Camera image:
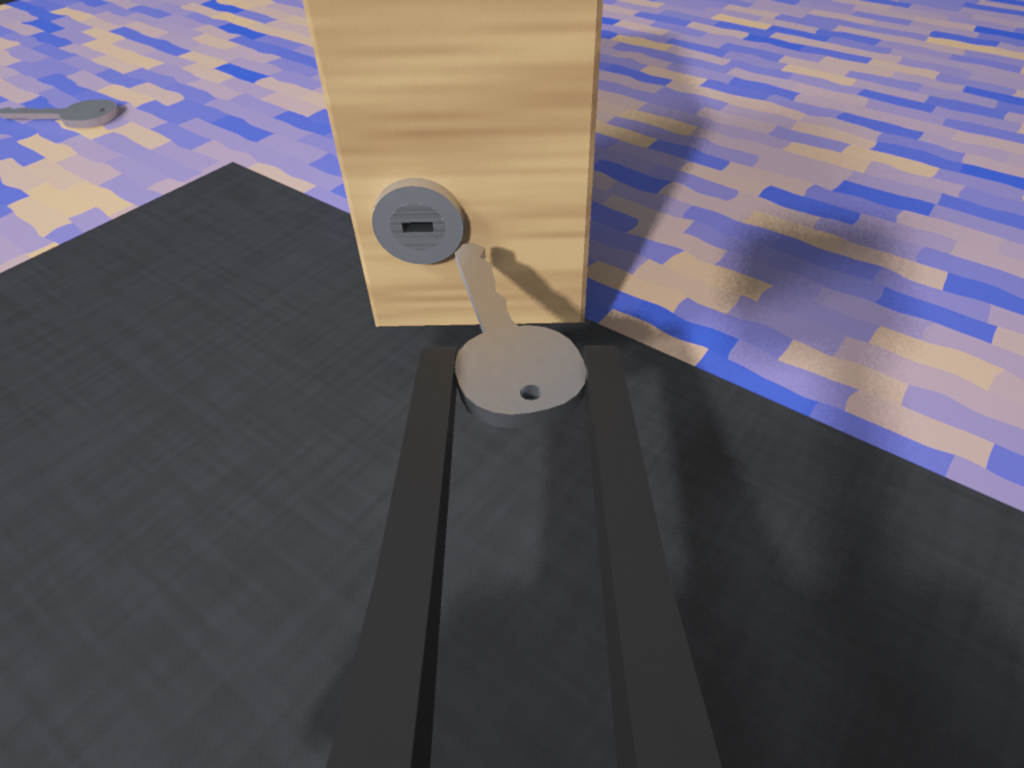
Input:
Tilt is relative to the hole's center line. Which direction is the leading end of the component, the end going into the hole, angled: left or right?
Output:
left

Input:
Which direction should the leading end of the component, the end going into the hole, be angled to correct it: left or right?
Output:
right

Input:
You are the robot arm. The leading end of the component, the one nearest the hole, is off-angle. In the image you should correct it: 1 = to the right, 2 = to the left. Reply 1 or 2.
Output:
1

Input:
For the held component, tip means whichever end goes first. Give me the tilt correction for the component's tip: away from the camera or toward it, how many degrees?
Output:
Toward the camera, 5°

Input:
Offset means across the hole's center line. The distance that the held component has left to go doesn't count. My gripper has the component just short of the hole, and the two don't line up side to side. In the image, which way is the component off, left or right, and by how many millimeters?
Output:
Right, 12.6 mm
